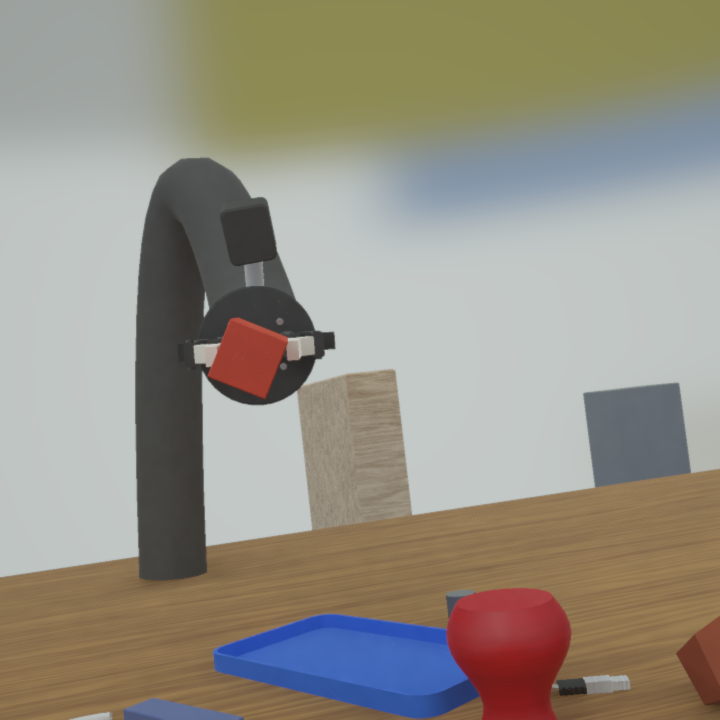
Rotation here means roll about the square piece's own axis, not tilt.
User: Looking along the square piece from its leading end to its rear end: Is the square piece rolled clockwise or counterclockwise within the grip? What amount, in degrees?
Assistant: clockwise, 26°
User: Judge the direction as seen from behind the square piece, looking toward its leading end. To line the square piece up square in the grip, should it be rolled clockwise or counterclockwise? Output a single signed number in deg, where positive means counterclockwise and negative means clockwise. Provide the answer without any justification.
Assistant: -26
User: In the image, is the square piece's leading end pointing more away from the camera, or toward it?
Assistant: toward
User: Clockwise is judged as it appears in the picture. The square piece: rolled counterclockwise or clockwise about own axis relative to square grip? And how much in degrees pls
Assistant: clockwise, 26°
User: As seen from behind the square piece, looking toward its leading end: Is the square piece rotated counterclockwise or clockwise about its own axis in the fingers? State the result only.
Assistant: counterclockwise
